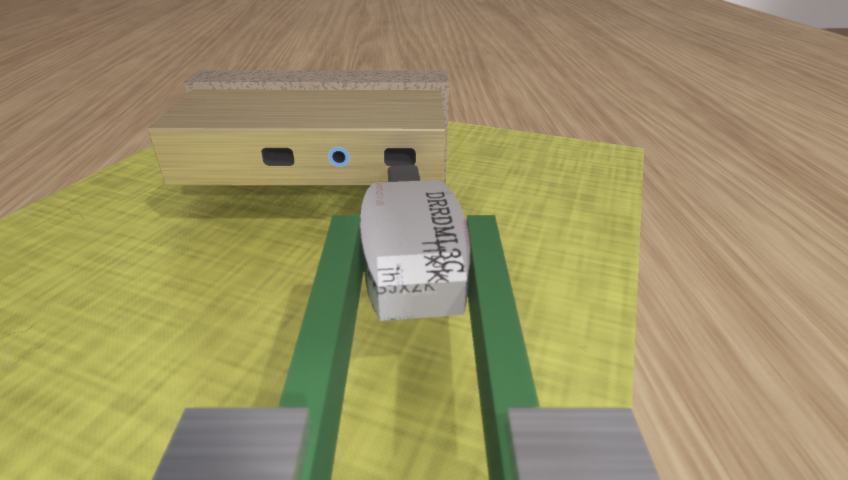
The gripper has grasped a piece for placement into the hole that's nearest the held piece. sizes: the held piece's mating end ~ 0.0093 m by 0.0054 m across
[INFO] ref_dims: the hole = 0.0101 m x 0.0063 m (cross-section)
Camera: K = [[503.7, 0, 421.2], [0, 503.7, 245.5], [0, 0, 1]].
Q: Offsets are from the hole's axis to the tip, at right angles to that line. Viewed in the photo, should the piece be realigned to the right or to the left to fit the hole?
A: Left

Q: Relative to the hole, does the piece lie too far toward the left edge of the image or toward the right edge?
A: It lies too far toward the right edge.

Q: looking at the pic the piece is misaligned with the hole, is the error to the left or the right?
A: to the right

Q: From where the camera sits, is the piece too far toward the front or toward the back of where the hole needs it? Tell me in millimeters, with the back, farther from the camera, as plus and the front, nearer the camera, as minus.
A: +1.2 mm

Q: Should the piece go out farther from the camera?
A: No

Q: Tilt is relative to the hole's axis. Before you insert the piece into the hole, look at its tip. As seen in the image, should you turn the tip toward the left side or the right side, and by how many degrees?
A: The right side, 6 degrees
